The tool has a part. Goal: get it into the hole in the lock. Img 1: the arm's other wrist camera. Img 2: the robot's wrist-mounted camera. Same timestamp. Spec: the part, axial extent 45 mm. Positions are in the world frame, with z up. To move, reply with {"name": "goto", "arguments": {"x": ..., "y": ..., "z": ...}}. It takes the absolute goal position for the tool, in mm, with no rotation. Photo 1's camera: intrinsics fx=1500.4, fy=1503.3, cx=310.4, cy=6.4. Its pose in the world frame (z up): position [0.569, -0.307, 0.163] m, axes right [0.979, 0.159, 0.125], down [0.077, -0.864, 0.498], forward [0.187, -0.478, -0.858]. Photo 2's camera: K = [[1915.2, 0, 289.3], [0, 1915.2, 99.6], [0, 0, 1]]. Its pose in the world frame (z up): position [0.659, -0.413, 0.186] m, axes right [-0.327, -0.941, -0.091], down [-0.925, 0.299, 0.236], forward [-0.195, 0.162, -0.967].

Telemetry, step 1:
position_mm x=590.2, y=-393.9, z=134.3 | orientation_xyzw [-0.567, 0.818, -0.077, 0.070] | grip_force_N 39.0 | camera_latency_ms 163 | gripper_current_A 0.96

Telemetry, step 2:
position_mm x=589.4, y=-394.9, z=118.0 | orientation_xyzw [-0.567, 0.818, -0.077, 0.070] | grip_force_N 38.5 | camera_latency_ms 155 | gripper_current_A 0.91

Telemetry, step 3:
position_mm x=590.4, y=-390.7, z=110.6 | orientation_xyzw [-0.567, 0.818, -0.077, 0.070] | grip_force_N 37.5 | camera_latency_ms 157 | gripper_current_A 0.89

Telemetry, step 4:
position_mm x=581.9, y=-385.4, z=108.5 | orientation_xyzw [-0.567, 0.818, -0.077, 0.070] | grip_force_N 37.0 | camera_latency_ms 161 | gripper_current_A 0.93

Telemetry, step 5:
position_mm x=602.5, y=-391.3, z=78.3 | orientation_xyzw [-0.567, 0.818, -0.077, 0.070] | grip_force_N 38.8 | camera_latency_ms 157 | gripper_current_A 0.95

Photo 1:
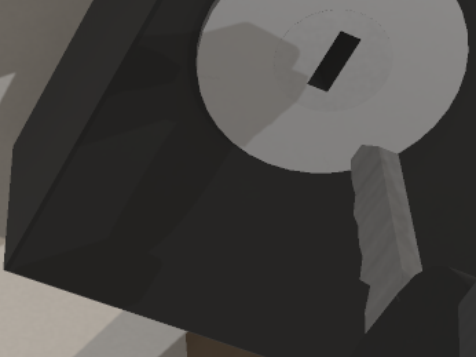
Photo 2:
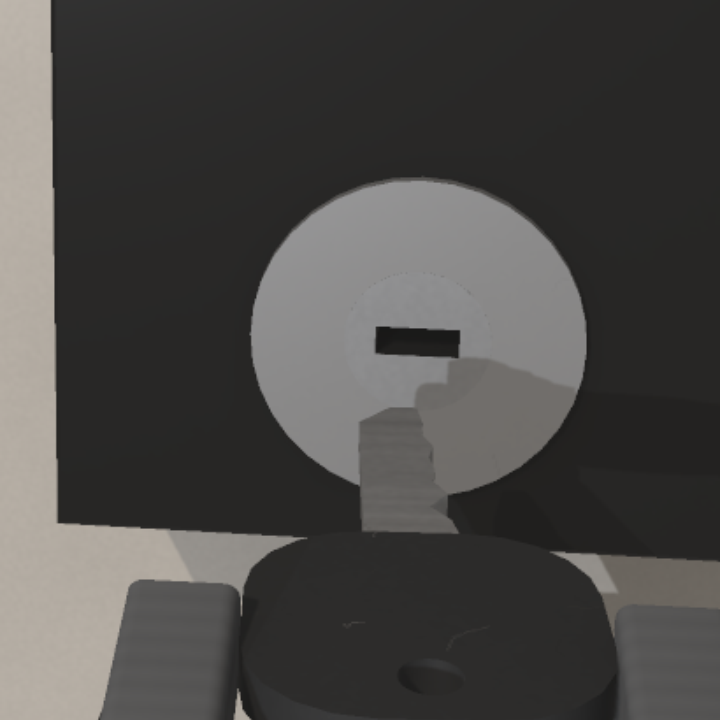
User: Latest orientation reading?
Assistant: [-0.567, 0.818, -0.077, 0.070]
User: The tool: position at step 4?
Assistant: x=581.9, y=-385.4, z=108.5
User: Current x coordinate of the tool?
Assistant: 602.5 mm
